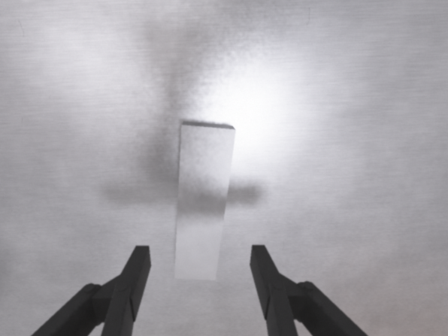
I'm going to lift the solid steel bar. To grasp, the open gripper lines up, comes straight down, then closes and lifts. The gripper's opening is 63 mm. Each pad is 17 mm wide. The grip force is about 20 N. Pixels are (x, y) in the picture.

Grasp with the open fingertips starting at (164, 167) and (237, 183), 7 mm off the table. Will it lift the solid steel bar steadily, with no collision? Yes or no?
No
